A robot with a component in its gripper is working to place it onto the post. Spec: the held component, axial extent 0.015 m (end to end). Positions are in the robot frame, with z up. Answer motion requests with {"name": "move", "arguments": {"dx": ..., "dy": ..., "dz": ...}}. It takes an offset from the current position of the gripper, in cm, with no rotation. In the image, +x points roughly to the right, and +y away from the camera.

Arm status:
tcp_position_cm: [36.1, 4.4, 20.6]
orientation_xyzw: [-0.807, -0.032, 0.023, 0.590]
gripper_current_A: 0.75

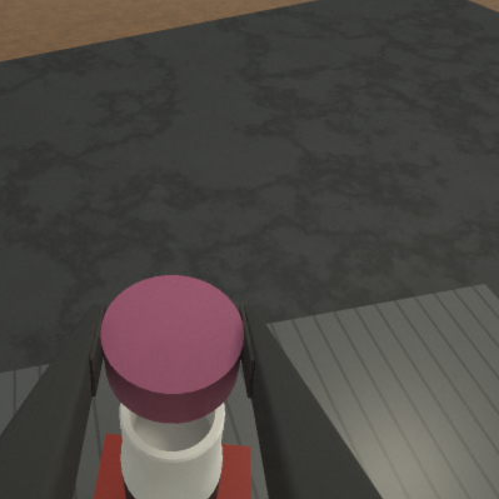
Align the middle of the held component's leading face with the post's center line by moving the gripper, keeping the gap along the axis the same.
{"name": "move", "arguments": {"dx": 0.0, "dy": 0.0, "dz": 0.0}}
